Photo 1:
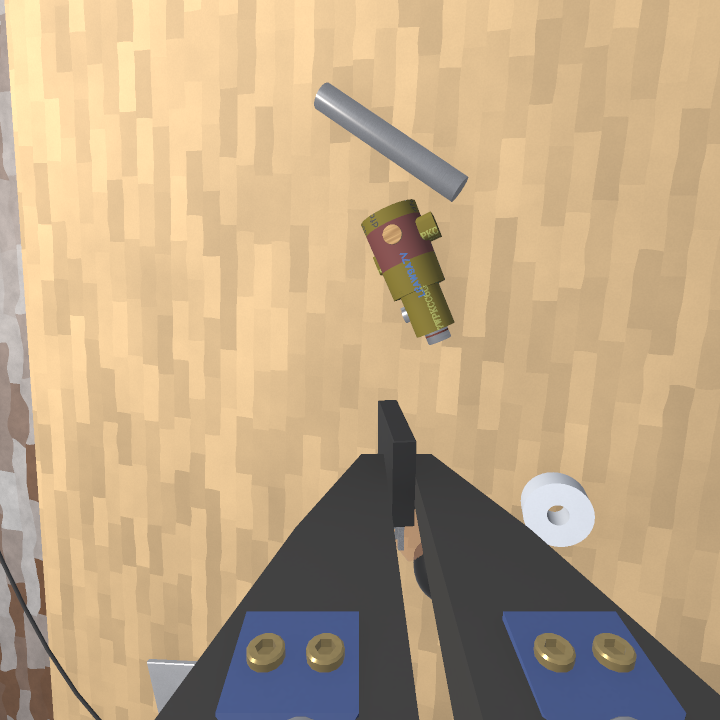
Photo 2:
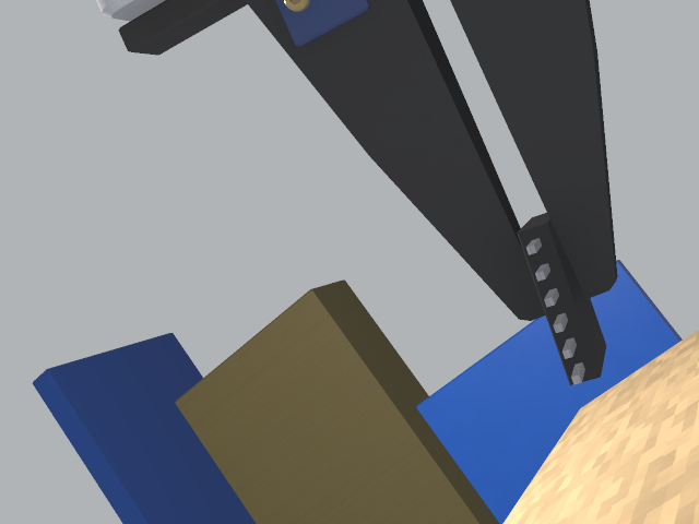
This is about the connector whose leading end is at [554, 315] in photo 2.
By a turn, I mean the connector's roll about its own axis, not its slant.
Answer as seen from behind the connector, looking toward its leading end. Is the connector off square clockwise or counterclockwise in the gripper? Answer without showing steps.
counterclockwise
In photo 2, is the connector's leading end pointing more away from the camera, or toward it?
toward
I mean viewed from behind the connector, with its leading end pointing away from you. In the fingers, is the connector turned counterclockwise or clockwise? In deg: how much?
5° counterclockwise
